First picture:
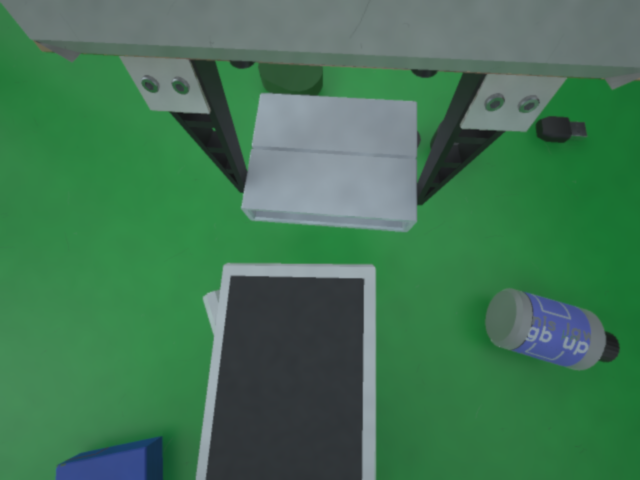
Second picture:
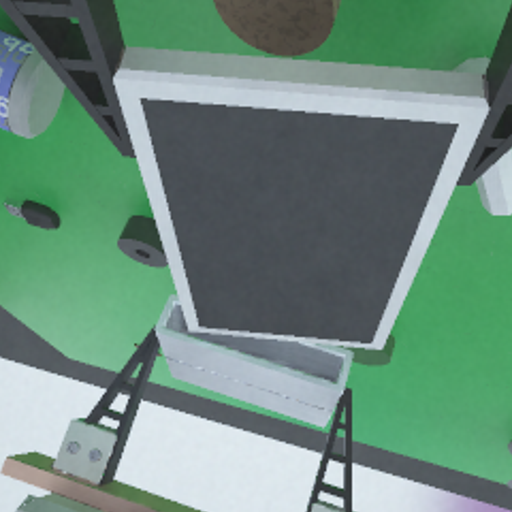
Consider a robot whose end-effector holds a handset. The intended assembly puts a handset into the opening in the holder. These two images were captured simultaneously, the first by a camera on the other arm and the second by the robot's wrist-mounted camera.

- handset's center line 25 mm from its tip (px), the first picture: (292, 332)
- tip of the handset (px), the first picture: (297, 264)
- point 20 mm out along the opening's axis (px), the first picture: (323, 269)
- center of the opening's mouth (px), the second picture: (253, 341)
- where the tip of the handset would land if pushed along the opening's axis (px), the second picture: (282, 351)
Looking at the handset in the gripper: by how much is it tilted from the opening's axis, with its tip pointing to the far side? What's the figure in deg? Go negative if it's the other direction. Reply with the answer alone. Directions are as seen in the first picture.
-1
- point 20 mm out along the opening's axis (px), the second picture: (254, 319)
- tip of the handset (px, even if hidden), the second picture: (285, 330)
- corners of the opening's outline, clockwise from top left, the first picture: (249, 210), (408, 222), (402, 229), (255, 218)
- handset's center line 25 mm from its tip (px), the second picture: (287, 295)
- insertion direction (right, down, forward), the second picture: [-0.04, 0.47, 0.88]
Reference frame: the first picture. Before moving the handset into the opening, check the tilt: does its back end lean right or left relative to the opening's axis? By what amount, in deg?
2 degrees right
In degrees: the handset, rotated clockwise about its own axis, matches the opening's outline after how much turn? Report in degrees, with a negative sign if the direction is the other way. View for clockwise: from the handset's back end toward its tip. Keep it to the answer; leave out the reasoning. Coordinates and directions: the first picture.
12
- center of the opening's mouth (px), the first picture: (327, 220)
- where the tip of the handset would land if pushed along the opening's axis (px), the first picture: (302, 218)
